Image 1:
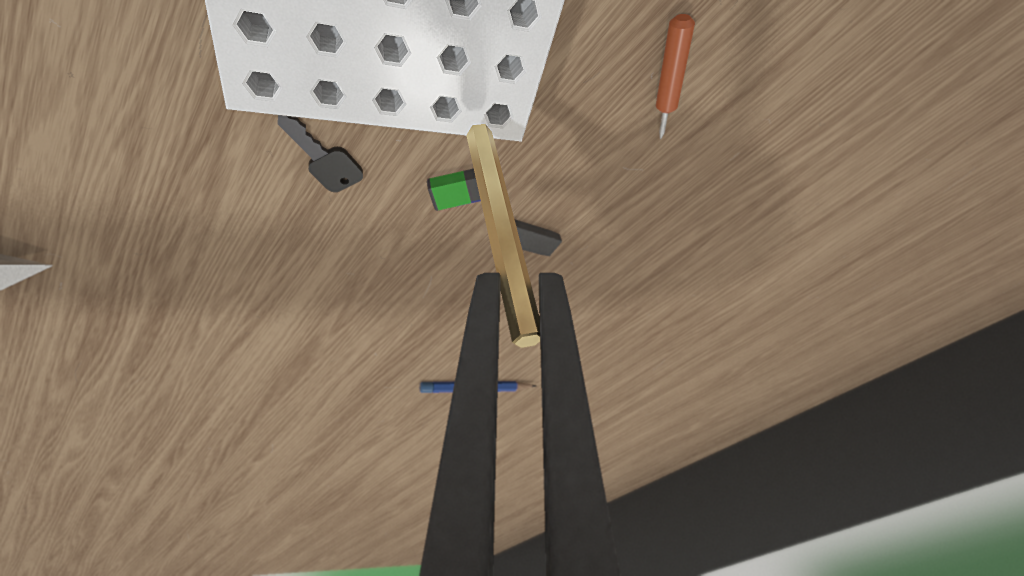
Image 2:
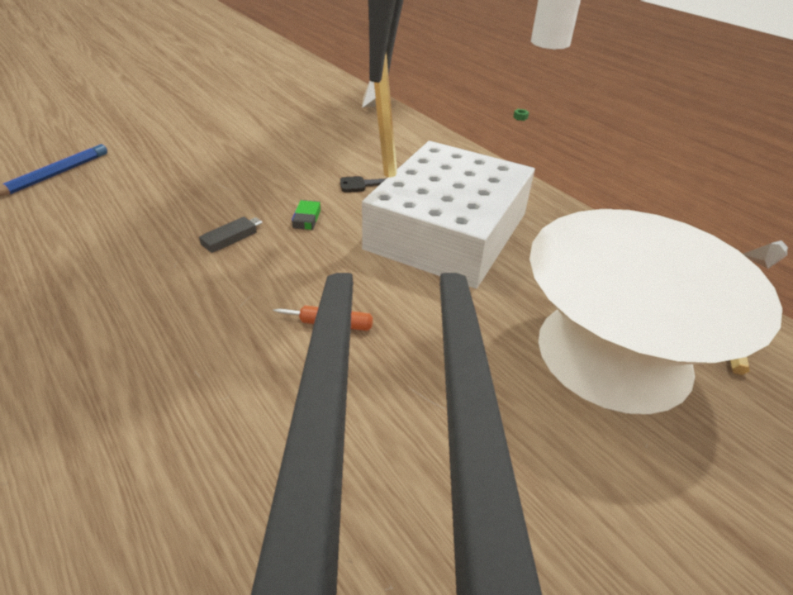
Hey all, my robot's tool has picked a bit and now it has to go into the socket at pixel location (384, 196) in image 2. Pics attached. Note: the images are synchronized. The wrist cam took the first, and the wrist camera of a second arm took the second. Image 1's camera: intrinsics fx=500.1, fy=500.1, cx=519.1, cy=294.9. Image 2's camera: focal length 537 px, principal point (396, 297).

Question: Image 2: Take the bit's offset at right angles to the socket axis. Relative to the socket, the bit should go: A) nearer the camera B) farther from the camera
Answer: A
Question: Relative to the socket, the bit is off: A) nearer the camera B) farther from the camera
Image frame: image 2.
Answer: B
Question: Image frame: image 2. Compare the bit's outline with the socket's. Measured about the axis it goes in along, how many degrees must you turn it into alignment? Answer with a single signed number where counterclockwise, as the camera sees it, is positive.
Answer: -15 degrees
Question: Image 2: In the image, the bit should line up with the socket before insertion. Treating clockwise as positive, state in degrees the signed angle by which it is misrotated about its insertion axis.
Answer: -15°
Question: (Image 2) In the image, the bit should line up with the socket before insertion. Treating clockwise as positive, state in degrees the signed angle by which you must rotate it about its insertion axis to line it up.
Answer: +15°
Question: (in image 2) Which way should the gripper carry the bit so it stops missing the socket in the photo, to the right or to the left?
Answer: It should carry it to the left.
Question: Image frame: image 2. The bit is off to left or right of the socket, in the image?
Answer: Right
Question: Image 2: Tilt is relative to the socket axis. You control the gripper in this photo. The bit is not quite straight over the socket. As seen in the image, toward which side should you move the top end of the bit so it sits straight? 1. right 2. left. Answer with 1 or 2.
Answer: 1
